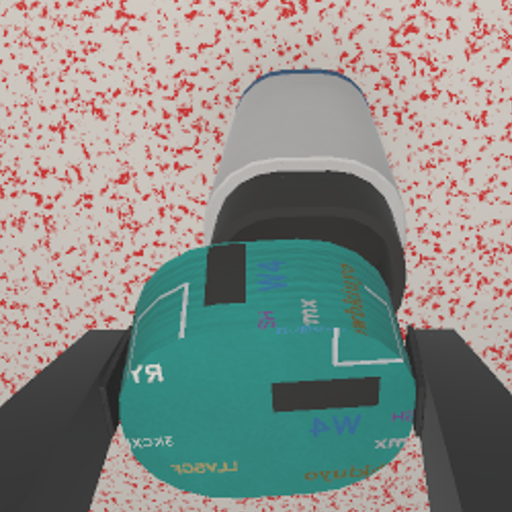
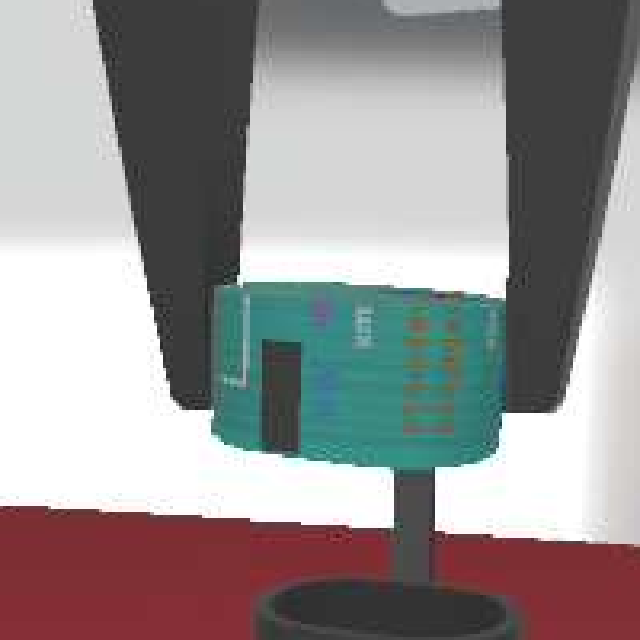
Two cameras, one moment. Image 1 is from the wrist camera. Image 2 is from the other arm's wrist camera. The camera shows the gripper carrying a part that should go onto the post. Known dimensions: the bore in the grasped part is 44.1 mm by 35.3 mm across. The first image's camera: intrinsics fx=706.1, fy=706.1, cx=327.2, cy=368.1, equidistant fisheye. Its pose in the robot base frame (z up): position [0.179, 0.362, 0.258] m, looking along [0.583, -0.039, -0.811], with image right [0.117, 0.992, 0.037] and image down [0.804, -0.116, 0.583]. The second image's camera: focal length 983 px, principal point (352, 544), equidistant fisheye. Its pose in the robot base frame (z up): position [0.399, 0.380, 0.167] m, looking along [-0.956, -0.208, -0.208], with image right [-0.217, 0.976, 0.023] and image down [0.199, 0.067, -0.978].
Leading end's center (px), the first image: (264, 329)
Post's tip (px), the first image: (306, 281)
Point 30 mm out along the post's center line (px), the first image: (308, 362)
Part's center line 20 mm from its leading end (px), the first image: (268, 408)
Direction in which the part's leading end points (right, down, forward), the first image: [-0.10, -0.67, 0.74]
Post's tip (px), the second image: (388, 605)
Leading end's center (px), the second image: (355, 435)
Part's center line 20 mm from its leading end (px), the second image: (361, 311)
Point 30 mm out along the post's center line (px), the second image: (393, 416)
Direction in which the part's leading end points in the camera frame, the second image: [-0.04, 0.94, 0.33]
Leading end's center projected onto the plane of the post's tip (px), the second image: (352, 593)
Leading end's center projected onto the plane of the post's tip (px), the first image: (269, 262)
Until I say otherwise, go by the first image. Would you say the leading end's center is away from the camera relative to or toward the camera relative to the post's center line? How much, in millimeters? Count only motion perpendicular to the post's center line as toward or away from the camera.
Toward, 4 mm
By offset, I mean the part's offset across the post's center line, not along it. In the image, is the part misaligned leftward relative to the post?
Yes
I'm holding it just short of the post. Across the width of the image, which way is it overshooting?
To the left.
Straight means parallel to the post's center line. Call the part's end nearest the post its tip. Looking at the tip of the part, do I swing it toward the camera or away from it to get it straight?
Away
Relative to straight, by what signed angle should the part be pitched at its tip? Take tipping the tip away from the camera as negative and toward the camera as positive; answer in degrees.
-6°
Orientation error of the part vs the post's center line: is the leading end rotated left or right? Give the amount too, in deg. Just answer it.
Left, 4 degrees
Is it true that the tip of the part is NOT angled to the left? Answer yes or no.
no
